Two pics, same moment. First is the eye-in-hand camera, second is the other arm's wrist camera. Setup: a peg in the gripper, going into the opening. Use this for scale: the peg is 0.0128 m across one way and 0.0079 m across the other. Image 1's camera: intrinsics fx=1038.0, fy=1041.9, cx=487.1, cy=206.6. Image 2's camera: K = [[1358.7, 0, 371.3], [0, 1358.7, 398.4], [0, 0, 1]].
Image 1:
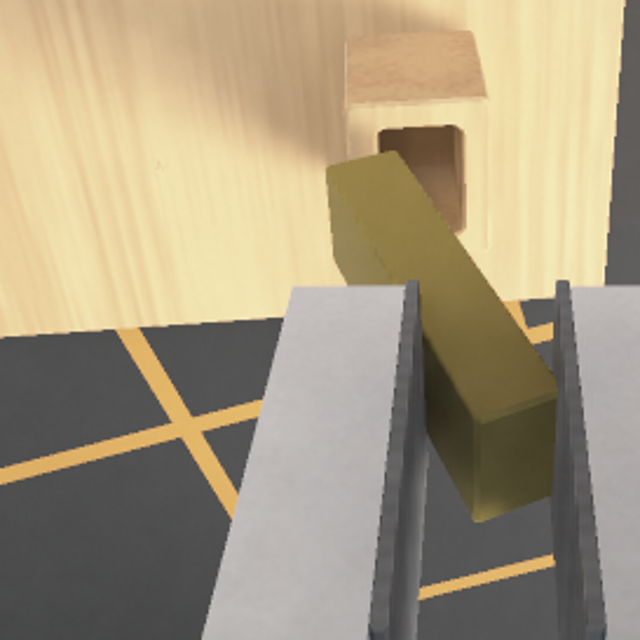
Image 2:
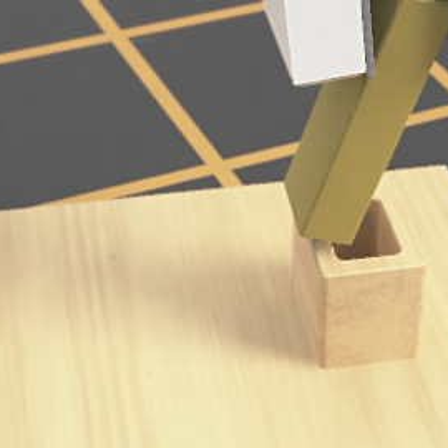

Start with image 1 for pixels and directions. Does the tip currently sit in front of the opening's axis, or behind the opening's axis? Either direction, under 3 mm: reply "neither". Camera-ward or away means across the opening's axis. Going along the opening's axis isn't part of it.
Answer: neither

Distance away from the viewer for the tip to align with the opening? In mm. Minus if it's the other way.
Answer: -0.3

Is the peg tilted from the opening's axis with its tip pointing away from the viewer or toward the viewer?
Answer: toward
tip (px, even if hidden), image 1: [364, 205]
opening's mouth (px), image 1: [421, 184]
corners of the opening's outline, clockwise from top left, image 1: [375, 130], [461, 125], [464, 233], [383, 239]
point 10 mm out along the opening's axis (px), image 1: [426, 237]
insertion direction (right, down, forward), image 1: [-0.11, -0.56, 0.82]
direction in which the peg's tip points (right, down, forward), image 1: [-0.42, -0.54, 0.73]
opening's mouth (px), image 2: [358, 227]
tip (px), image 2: [316, 215]
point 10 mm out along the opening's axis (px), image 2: [361, 168]
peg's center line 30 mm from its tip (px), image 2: [395, 29]
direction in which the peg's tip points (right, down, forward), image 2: [-0.36, 0.71, 0.61]
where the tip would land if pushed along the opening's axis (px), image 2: [315, 233]
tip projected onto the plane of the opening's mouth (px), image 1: [363, 189]

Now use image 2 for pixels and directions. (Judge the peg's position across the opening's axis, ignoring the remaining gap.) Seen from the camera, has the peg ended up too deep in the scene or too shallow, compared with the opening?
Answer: Too shallow

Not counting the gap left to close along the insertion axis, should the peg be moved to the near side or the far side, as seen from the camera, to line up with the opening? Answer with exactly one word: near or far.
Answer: far
